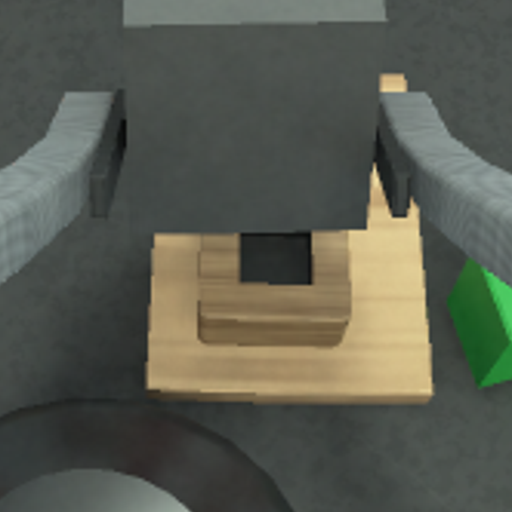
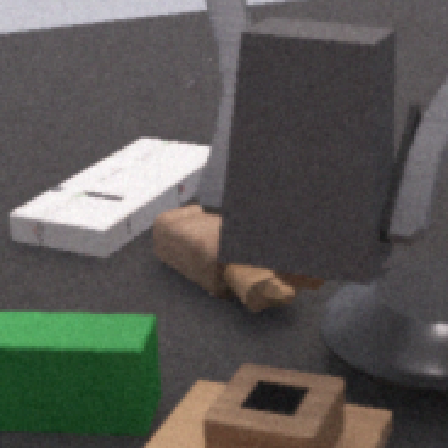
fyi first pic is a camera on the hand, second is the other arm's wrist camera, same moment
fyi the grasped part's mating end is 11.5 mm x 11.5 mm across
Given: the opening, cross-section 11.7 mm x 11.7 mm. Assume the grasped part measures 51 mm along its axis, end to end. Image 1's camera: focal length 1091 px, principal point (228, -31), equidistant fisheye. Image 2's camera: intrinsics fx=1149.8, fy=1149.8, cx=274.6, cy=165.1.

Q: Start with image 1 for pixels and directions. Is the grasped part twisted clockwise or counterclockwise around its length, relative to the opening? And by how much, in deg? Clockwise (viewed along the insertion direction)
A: counterclockwise, 2 degrees
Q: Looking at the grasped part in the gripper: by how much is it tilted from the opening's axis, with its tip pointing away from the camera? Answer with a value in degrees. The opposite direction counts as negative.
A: 4
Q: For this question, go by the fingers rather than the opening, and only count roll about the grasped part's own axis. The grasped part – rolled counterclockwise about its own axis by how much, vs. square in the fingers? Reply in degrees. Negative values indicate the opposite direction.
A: 1
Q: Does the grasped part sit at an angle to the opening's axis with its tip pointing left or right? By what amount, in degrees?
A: right, 2 degrees
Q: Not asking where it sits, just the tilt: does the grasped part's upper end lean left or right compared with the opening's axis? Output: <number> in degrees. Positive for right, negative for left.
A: -2
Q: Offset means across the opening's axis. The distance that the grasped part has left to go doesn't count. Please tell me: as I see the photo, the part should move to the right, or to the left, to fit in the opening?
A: To the right
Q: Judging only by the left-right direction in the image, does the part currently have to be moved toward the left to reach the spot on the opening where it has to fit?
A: No
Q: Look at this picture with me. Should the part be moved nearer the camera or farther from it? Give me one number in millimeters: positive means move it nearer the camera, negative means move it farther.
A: -2.9 mm
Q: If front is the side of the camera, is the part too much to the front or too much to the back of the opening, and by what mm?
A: Too much to the front, 2.9 mm.
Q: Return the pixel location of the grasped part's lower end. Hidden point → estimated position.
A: (245, 177)
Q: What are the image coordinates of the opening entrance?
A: (275, 251)
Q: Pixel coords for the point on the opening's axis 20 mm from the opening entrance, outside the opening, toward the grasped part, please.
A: (287, 189)
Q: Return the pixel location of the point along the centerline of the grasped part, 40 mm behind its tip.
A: (250, 10)
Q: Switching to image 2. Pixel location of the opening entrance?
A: (275, 397)
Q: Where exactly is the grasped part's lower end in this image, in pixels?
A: (305, 281)
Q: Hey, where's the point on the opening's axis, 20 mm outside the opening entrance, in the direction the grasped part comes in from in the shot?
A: (273, 311)
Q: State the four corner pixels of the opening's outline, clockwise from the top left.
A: (258, 379), (311, 388), (293, 417), (238, 407)
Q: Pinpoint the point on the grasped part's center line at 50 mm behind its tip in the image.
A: (319, 33)
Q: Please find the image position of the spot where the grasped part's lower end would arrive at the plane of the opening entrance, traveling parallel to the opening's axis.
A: (307, 397)
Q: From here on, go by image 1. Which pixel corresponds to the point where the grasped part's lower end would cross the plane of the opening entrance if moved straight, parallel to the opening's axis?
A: (235, 261)
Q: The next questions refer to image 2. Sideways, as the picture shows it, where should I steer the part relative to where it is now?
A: Further left
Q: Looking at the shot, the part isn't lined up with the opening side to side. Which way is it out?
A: Right
